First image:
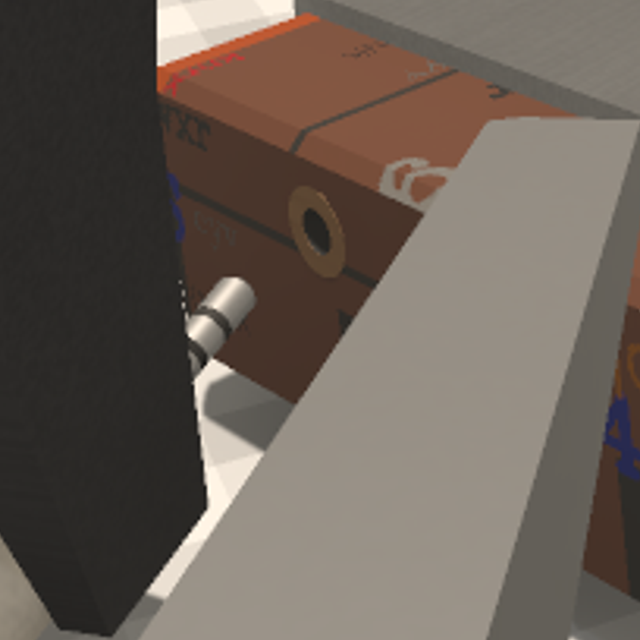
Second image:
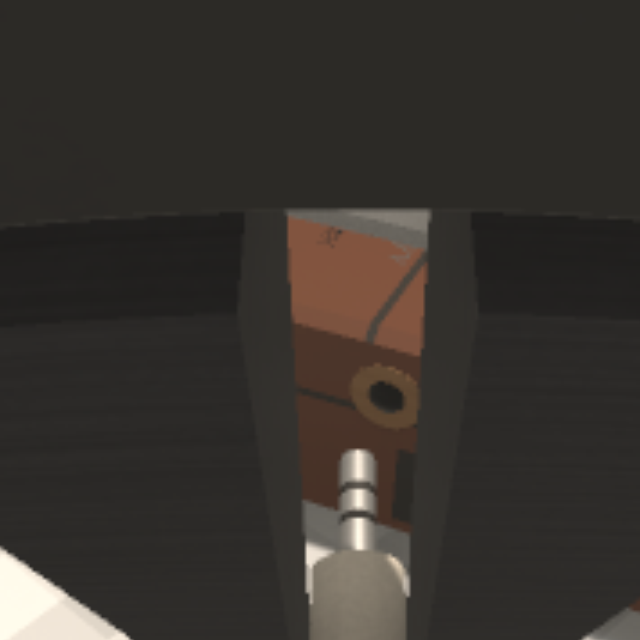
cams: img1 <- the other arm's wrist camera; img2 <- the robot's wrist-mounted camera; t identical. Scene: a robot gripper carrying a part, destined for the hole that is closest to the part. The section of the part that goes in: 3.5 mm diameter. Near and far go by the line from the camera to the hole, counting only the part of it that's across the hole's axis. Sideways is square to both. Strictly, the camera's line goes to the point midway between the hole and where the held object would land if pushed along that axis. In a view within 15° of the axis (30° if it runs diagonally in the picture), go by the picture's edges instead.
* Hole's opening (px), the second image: (386, 397)
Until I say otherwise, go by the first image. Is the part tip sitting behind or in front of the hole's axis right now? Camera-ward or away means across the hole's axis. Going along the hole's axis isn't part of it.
Behind
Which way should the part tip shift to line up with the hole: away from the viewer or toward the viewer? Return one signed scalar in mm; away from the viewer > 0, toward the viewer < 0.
-1.0
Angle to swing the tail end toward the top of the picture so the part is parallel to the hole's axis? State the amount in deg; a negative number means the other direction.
23
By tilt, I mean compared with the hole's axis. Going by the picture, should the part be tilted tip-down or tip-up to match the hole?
tip-down
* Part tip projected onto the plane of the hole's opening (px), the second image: (385, 412)
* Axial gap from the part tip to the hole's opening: 7.8 mm
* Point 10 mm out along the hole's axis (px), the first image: (213, 276)
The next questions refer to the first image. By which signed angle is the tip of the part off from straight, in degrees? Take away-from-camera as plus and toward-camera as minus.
+14°
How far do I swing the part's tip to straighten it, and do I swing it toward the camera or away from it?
14°, toward the camera
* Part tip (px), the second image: (357, 455)
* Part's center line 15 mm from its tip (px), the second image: (357, 582)
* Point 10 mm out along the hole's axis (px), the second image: (350, 453)
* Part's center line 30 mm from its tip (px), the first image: (18, 560)
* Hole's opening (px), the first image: (316, 231)
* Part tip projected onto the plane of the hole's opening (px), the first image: (319, 254)
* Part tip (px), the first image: (240, 289)
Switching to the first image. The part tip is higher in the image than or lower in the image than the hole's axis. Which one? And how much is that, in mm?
Lower, 1.8 mm
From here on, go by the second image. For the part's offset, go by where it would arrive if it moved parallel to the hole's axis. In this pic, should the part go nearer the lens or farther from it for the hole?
Nearer
